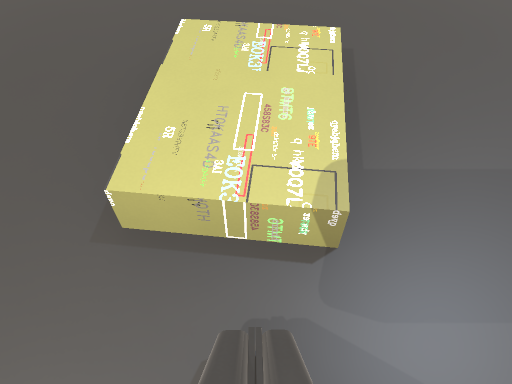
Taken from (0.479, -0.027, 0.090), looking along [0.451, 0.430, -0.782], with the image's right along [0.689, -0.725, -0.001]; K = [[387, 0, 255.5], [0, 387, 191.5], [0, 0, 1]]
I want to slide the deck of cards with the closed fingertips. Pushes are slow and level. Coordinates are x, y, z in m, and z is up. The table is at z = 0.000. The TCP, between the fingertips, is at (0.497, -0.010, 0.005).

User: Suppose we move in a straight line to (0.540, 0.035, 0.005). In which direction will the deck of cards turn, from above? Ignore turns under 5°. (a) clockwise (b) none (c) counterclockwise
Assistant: b

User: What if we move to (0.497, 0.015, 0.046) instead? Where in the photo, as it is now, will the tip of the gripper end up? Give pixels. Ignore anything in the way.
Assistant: (141, 159)

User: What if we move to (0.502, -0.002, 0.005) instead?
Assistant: (246, 309)

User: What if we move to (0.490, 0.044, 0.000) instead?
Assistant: (97, 233)

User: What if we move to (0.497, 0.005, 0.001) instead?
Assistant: (210, 311)

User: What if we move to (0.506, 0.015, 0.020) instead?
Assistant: (202, 220)

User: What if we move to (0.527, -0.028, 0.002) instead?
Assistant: (400, 313)
